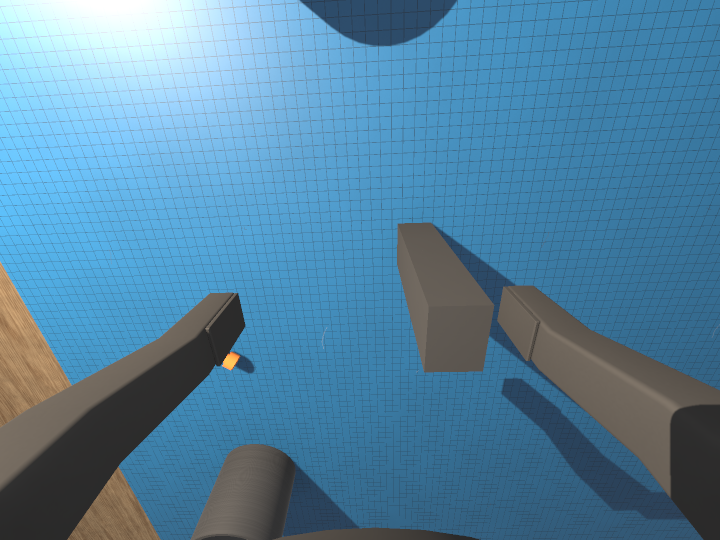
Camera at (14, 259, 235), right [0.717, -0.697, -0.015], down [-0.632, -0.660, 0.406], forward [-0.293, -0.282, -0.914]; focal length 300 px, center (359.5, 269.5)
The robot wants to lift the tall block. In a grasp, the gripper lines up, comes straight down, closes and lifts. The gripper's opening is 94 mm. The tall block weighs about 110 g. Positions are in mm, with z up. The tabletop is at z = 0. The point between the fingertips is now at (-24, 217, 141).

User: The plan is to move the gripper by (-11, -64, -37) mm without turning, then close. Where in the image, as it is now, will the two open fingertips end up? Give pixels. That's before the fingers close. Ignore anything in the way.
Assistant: (348, 357) and (520, 354)

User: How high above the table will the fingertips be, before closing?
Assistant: 103 mm

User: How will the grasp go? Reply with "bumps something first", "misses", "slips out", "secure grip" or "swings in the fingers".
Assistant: misses
